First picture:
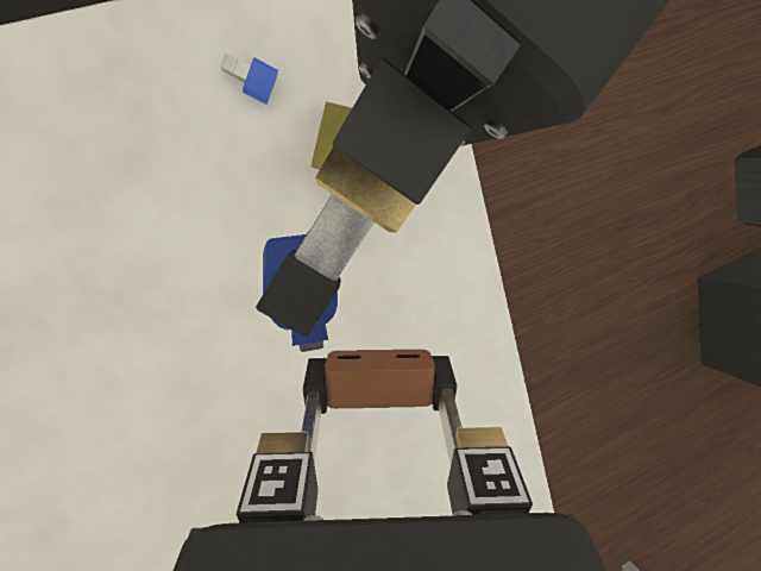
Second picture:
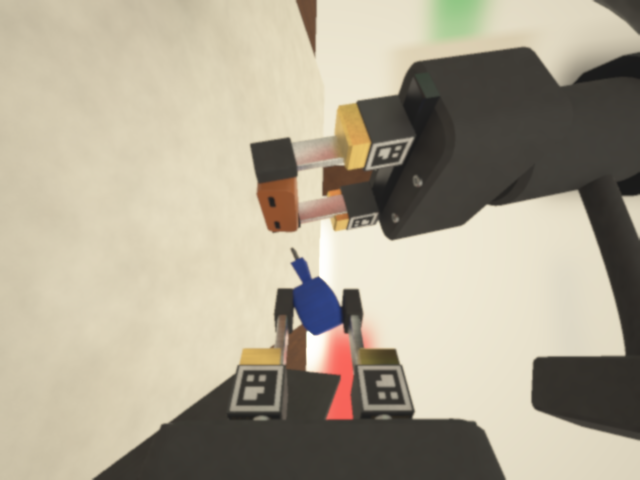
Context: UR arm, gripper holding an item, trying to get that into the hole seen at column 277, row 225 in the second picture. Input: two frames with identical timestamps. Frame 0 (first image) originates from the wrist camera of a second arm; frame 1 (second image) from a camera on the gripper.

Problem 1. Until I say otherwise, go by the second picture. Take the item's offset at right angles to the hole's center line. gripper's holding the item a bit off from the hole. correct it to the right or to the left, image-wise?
to the left

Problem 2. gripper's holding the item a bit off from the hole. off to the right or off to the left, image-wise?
to the right

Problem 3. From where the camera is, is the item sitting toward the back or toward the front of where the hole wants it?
back

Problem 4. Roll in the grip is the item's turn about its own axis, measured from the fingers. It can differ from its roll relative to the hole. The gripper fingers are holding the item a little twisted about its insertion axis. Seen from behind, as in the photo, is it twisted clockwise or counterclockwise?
Counterclockwise

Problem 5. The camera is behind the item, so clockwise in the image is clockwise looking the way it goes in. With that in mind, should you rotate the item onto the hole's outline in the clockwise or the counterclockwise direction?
Rotate it in the clockwise direction.

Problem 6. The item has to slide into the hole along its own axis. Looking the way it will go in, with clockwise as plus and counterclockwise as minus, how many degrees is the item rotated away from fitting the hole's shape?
-11.9°

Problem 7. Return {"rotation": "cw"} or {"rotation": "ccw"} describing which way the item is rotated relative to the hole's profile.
{"rotation": "ccw"}

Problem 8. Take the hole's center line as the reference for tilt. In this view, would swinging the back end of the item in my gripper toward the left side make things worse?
No
